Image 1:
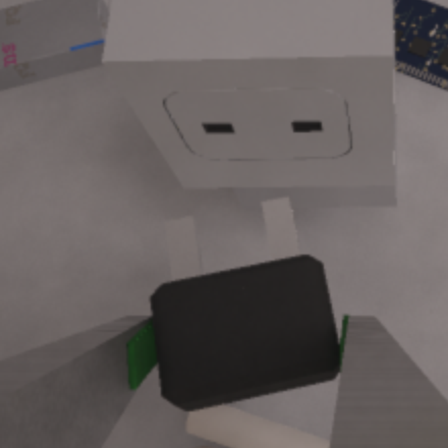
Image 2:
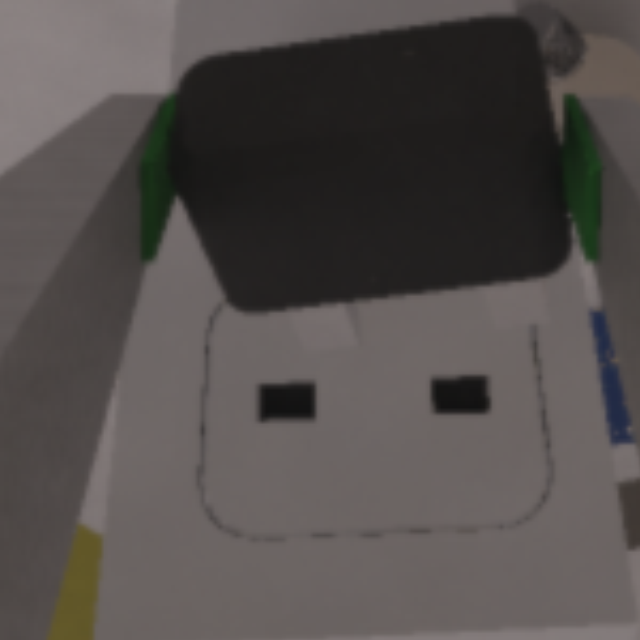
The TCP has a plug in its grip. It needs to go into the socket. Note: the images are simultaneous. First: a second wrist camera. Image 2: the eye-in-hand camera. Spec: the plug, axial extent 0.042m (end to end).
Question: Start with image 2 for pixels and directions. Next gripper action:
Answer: Swing the plug's tail end 13° right, pivoting on its leading end. Twist it 2° counterclockwise, as seen from its tail end. Shift the plug 6.1 mm left and 4.2 mm farther from the camera. Then guide it straight in.
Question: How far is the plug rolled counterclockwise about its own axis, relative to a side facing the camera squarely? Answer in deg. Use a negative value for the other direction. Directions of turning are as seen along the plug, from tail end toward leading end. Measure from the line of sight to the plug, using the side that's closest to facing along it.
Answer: -15
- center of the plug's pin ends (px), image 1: (228, 210)
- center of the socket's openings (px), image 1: (262, 127)
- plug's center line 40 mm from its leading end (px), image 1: (256, 383)
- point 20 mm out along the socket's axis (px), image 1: (257, 201)
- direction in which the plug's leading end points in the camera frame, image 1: [-0.21, -0.92, 0.34]
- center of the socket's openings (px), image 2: (374, 398)
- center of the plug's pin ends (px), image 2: (427, 324)
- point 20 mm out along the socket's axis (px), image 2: (376, 310)
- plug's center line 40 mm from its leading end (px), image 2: (353, 95)
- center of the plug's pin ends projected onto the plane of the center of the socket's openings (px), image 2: (420, 431)
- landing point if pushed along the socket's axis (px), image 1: (235, 118)
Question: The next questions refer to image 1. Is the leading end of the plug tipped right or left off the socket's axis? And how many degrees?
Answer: left, 13°
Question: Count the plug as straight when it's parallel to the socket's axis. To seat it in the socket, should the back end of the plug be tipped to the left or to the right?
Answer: left
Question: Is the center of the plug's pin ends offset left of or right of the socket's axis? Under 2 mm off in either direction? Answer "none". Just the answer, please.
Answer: left
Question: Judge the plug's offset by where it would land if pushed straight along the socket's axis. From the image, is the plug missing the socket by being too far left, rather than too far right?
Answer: Yes
